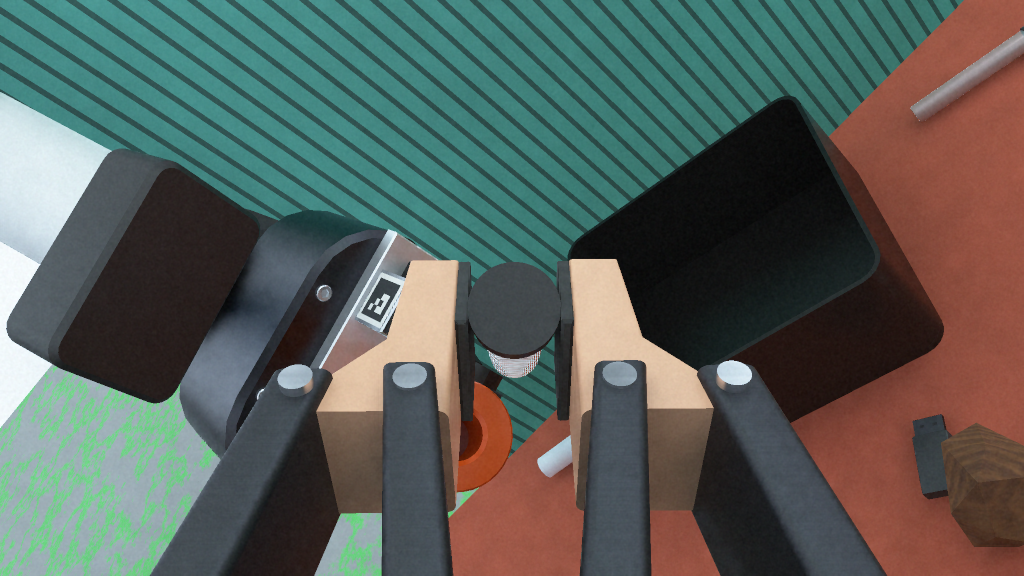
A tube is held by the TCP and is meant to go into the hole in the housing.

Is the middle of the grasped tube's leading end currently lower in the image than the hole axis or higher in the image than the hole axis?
higher

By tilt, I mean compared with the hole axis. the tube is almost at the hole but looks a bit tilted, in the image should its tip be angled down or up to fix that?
its tip should be angled down.

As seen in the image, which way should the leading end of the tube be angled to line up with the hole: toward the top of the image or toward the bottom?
bottom

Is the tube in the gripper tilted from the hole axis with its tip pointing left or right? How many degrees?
8.7 degrees right
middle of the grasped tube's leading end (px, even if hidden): (514, 353)
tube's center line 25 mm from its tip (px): (514, 342)
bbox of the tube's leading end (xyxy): [492, 331, 536, 375]
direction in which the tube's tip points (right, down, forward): [0.00, 0.16, 0.99]

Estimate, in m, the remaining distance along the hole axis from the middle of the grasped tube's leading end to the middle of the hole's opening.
Can't tell exactly when looking along the axis: probably 0.000 to 0.022 m. A look from the side would help.
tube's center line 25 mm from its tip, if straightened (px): (532, 339)
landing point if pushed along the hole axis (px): (512, 355)
